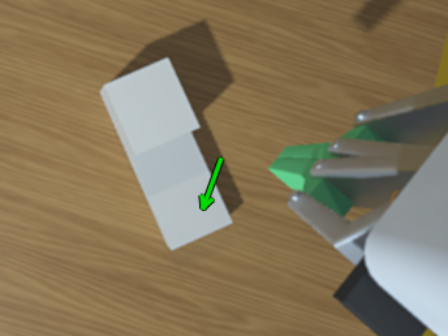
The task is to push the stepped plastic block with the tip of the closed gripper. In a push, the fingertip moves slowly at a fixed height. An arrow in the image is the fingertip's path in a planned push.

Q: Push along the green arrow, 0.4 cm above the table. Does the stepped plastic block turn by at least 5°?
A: Yes.
